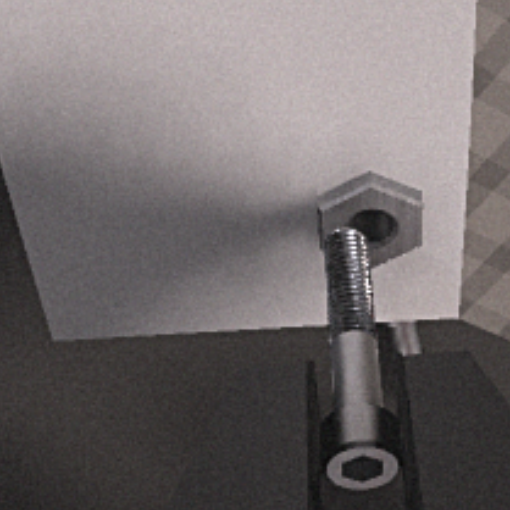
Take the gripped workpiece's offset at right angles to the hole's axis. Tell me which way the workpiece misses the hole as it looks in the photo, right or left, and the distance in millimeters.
Left, 3.0 millimeters

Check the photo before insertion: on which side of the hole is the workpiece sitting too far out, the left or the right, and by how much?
The left, 3.0 mm

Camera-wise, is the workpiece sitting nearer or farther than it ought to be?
nearer
